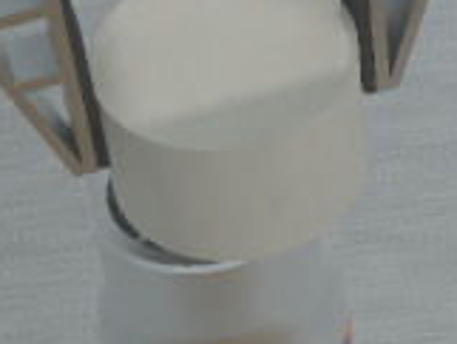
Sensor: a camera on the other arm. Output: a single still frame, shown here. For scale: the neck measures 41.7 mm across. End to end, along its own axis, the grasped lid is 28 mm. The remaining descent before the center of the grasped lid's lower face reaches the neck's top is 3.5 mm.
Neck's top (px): x=201, y=183
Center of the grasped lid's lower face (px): x=239, y=165
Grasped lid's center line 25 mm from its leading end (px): x=224, y=63
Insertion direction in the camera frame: [0.07, 0.72, 0.69]
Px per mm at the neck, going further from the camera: 3.9
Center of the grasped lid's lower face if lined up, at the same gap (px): x=198, y=169
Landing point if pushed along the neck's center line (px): x=241, y=179
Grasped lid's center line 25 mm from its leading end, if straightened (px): x=222, y=58
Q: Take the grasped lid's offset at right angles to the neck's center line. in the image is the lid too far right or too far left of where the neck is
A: too far right
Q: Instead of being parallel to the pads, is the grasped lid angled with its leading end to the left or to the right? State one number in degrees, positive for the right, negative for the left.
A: 0
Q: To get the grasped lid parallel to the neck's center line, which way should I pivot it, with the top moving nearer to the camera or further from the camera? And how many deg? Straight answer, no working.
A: Further, 3°
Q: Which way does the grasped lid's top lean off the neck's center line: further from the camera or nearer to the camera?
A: Nearer
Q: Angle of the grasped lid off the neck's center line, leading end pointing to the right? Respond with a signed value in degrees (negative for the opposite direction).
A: 0
